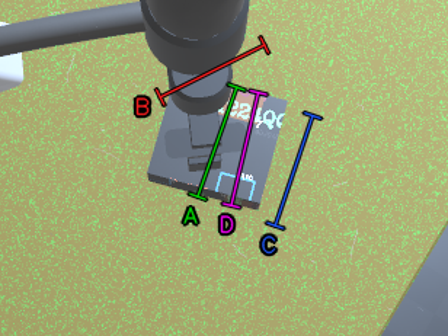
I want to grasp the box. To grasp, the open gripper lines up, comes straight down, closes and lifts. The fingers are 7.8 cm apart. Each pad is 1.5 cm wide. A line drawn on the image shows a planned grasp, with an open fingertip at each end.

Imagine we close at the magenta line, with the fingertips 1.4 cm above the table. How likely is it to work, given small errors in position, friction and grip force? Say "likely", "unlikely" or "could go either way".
likely
